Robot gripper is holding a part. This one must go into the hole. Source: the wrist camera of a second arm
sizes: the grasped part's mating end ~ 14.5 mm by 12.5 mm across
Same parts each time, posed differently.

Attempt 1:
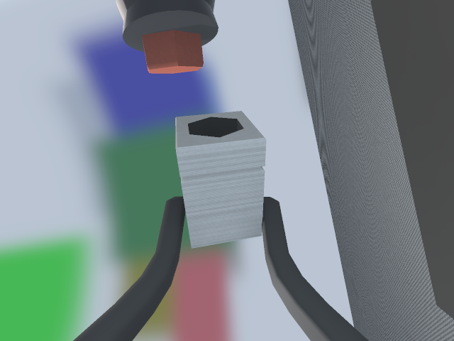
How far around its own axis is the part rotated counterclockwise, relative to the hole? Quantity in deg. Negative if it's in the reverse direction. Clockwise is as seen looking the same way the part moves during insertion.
7

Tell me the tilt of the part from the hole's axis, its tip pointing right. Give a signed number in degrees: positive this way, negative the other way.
1

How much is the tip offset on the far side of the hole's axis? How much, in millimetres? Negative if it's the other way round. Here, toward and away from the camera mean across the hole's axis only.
-1
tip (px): (175, 70)
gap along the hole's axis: 15 mm

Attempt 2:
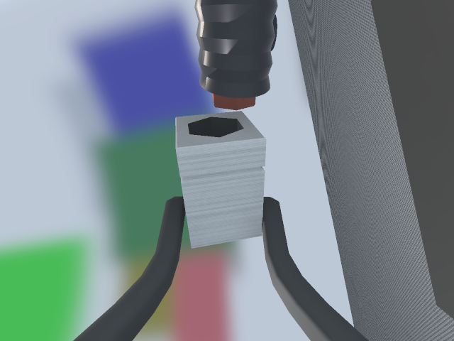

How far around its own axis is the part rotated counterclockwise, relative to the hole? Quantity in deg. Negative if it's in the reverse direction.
-5

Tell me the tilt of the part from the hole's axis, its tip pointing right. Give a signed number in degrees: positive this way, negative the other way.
-2

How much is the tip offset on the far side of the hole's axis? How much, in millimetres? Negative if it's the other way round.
12
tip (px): (233, 103)
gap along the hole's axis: 3 mm

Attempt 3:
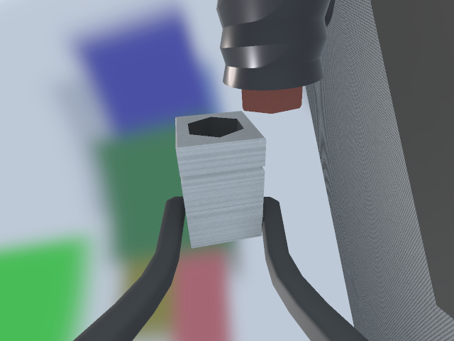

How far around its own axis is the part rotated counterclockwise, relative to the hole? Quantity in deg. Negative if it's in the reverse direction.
-19

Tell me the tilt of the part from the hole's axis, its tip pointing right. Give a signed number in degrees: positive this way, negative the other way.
3

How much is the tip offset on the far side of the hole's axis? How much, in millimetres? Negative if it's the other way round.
-8
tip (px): (271, 105)
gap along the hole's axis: 8 mm

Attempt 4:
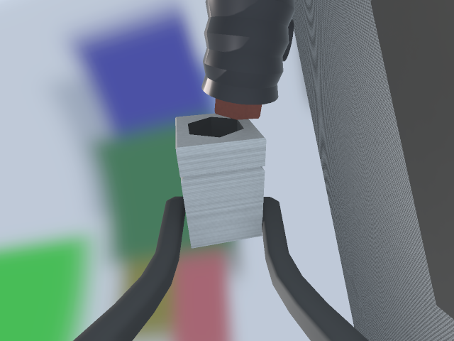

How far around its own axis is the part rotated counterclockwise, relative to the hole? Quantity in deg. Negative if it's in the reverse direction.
-12

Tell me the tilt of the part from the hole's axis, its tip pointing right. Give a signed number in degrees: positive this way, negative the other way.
-8

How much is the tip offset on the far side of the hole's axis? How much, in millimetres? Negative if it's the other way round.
4
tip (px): (236, 112)
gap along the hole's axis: 2 mm

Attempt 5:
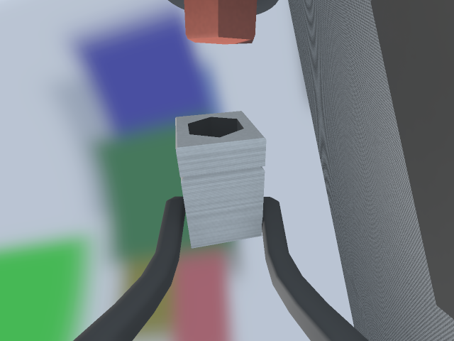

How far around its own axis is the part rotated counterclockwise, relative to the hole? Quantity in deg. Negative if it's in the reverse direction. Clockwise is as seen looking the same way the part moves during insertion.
-15

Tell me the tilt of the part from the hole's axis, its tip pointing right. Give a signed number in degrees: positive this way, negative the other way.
-3

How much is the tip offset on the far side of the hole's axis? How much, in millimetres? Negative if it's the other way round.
-11
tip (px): (221, 41)
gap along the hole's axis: 21 mm

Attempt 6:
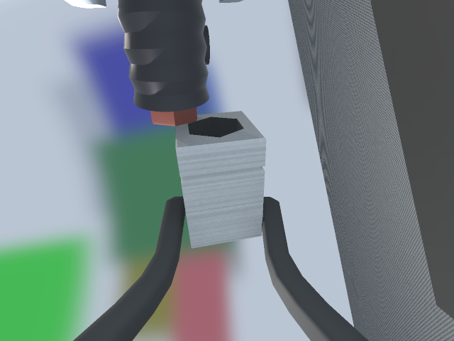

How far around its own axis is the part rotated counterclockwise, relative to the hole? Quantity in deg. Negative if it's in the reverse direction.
0

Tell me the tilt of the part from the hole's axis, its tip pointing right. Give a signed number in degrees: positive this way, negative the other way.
-2

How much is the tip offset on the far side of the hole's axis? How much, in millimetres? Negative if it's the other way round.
7
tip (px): (175, 119)
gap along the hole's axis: 0 mm
